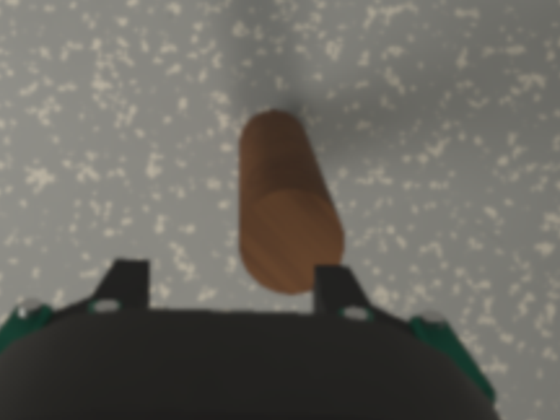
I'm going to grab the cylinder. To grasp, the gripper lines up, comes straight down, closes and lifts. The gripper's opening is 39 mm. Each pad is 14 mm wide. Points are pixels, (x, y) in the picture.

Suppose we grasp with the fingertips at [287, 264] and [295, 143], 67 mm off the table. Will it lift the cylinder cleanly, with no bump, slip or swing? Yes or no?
Yes
